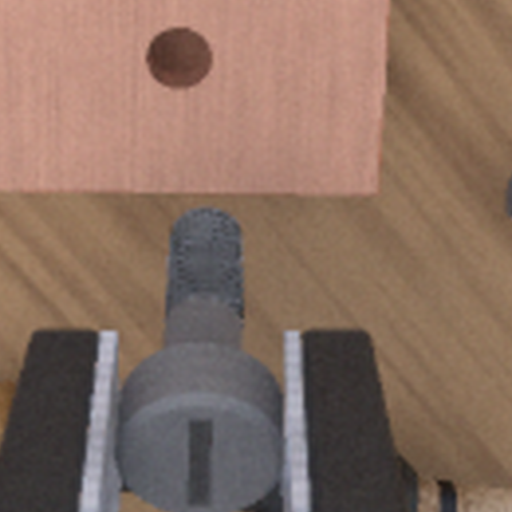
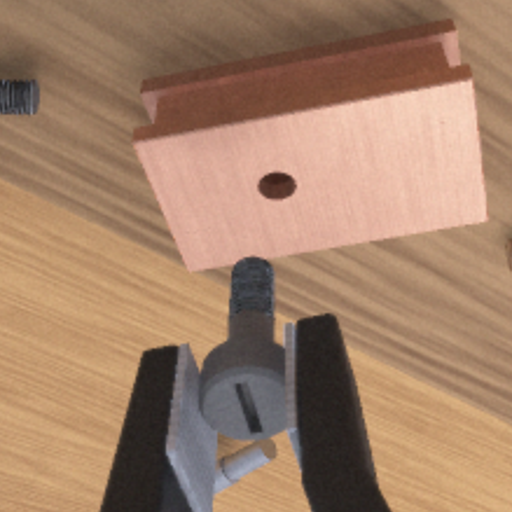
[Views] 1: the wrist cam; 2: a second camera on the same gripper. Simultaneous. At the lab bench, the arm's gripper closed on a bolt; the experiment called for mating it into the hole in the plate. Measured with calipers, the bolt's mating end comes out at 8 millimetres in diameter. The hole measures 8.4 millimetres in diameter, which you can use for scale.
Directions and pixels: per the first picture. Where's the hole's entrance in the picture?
[179, 58]
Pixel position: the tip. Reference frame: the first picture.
[206, 234]
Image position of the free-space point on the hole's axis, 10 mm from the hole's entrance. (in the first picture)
[178, 90]
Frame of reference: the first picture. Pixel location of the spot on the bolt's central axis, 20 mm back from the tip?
[202, 372]
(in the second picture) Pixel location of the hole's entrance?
[277, 186]
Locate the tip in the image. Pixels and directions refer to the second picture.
[253, 272]
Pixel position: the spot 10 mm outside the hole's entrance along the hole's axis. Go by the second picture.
[278, 220]
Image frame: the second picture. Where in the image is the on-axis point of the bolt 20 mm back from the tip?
[250, 354]
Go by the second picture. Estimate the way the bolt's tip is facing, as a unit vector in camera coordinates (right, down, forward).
[0.00, -0.43, 0.90]
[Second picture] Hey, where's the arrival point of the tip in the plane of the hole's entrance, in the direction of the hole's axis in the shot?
[252, 161]
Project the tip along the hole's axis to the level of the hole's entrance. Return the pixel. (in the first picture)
[205, 118]
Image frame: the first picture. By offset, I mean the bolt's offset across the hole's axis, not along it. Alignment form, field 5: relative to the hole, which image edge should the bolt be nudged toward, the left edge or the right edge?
Left edge
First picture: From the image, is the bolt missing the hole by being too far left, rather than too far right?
No
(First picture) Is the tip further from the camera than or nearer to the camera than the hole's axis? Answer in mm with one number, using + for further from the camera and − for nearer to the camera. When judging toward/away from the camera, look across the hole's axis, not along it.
8
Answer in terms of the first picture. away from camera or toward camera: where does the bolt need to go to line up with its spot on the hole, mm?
toward camera, 8 mm
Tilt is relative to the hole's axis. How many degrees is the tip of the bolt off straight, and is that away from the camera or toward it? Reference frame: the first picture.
10°, toward the camera
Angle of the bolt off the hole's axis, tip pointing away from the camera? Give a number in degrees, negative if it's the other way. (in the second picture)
10
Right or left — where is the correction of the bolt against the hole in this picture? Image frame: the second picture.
Right
